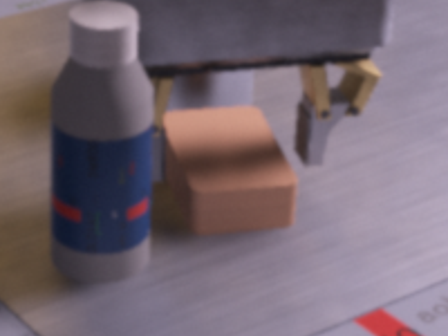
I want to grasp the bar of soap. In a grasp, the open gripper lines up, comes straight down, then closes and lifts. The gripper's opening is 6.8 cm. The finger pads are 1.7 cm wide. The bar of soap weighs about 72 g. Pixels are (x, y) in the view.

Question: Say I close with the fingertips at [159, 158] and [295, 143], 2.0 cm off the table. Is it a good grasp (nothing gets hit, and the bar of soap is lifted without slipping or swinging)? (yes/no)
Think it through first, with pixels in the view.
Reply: Way in: clear.
The fingers overlap it by 0.3 cm from their tips.
Width at the pads: 5.0 cm
Once gripped, the pads press on it head-on.
Weight: about 72 g
Center of mass: [225, 168], 0.2 cm horizontally from the middle of where it's gripped
The pads can hold that.
Answer: yes
